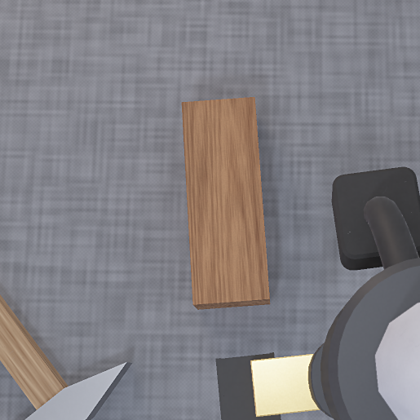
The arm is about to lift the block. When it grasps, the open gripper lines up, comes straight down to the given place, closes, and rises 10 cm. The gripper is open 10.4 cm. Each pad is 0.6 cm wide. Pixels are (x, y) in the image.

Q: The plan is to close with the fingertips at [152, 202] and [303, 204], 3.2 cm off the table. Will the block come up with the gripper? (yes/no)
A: yes
